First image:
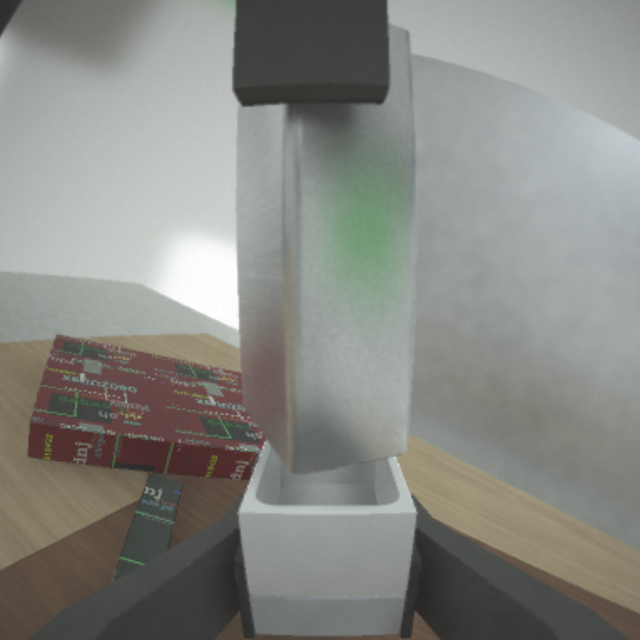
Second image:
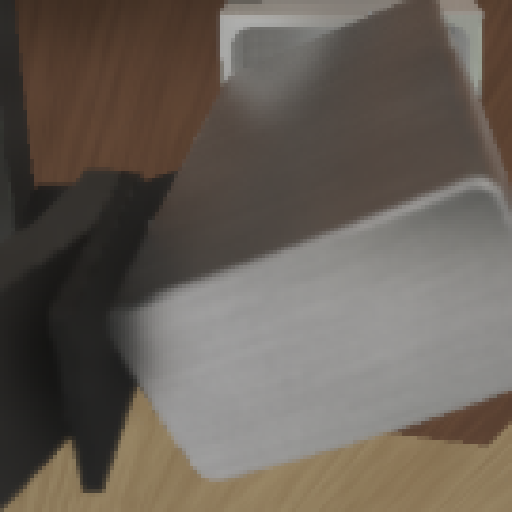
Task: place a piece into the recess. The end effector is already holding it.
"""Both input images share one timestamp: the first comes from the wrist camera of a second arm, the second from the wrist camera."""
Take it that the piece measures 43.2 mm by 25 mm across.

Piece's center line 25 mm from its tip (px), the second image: (348, 140)
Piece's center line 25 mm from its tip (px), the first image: (312, 318)
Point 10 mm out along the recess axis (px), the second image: (352, 112)
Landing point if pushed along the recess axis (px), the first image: (314, 455)
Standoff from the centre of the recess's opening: 7.3 mm

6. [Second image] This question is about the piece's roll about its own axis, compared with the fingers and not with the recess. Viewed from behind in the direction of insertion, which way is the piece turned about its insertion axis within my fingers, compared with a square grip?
Anticlockwise

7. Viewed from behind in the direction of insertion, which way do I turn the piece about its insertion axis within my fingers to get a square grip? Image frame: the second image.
Clockwise

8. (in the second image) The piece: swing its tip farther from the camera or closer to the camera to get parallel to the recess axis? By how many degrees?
0°
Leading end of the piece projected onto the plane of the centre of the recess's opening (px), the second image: (351, 80)

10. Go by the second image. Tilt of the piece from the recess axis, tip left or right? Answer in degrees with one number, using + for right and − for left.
2

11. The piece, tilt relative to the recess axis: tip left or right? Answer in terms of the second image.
Right
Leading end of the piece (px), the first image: (314, 426)
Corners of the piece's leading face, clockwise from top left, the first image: (244, 406), (325, 395), (408, 453), (295, 477)
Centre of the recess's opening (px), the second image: (351, 95)
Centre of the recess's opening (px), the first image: (327, 455)

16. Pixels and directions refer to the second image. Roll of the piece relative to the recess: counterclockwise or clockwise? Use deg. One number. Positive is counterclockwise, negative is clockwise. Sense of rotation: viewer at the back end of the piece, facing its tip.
23

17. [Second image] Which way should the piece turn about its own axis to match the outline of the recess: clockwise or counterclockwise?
Clockwise
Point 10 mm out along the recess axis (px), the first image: (327, 415)
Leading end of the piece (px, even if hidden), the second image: (351, 92)

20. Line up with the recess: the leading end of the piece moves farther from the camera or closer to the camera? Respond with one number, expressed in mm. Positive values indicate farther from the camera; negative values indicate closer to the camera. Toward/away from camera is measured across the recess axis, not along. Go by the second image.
3.1

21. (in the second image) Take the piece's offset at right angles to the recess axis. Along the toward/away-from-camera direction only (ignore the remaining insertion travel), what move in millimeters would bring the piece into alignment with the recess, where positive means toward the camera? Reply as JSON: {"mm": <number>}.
{"mm": -3.1}

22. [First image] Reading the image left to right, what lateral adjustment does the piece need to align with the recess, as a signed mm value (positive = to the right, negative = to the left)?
+3.1 mm

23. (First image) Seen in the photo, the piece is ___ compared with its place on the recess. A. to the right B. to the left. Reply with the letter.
B
